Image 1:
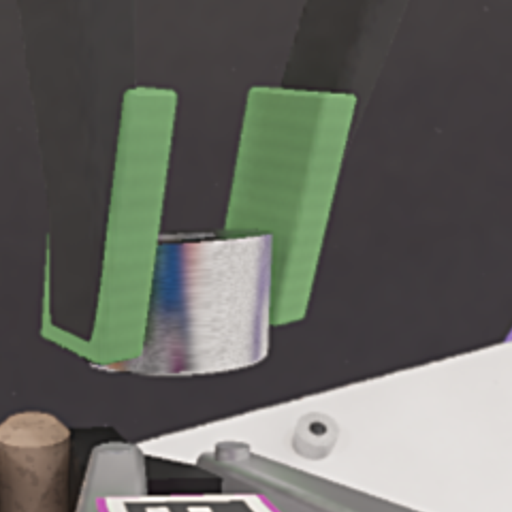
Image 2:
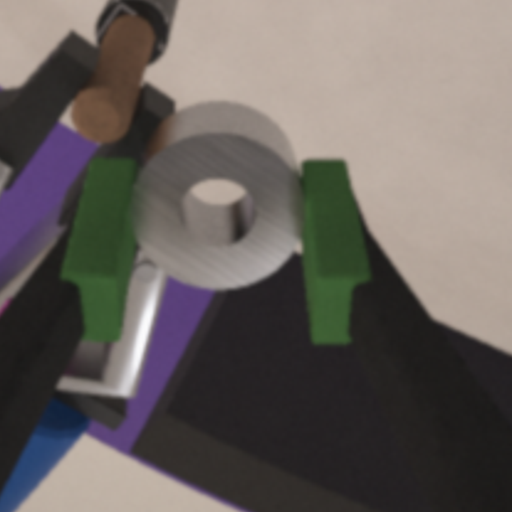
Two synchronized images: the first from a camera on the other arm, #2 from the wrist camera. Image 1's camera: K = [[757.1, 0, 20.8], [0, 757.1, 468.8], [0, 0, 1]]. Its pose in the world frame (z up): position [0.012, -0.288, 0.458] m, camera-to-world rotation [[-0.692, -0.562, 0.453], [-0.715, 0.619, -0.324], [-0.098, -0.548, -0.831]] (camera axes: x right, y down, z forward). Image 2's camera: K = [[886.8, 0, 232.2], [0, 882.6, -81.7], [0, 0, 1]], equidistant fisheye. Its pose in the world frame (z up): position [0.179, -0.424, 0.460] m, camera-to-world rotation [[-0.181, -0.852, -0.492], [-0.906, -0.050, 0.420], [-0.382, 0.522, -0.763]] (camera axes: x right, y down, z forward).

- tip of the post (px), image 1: (31, 421)
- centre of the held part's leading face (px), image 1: (172, 353)
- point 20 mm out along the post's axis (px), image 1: (29, 292)
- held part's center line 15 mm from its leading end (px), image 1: (173, 258)
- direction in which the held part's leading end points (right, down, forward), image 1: [0.06, 0.94, 0.34]
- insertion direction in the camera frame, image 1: [0.02, 0.92, 0.40]
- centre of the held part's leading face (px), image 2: (219, 174)
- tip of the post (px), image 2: (99, 119)
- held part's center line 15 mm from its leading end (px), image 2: (217, 206)
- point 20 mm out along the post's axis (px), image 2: (82, 162)
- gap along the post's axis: 8 mm
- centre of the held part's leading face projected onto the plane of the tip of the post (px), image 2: (219, 155)
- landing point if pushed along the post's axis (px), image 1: (169, 402)
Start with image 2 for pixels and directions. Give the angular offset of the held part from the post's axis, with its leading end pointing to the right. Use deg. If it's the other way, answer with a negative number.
1
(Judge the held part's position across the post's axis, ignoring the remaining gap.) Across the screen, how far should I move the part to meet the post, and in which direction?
24 mm to the left
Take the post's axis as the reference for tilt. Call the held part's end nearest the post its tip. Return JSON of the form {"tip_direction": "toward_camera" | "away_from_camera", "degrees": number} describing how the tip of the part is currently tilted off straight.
{"tip_direction": "away_from_camera", "degrees": 4}
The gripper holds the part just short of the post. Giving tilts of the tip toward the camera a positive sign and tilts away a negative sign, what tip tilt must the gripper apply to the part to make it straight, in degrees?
+4°
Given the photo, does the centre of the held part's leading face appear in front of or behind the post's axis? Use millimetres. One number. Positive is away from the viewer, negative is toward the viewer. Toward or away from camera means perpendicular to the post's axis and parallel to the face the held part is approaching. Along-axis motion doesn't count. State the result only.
3
